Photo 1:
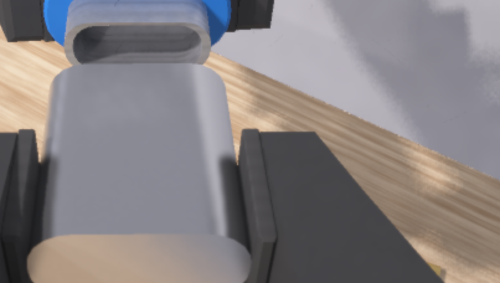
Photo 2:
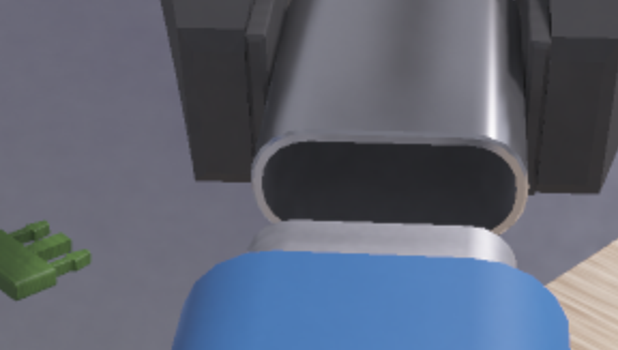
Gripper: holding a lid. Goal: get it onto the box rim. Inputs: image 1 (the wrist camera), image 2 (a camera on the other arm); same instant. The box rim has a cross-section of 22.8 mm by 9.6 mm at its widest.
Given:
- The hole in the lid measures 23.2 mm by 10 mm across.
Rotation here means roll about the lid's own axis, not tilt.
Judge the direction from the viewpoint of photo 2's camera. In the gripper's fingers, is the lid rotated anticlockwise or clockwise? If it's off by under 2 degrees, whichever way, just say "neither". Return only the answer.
neither
